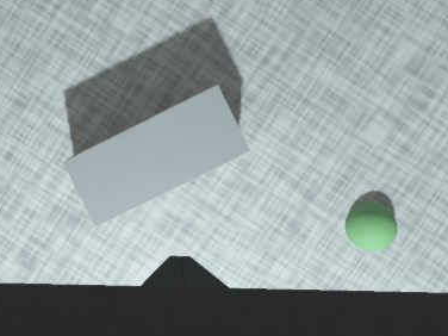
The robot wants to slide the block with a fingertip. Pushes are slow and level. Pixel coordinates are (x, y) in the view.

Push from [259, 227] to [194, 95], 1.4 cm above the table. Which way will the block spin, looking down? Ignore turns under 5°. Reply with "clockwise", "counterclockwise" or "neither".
counterclockwise

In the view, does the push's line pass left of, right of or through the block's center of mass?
Right of it

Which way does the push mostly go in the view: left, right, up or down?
up
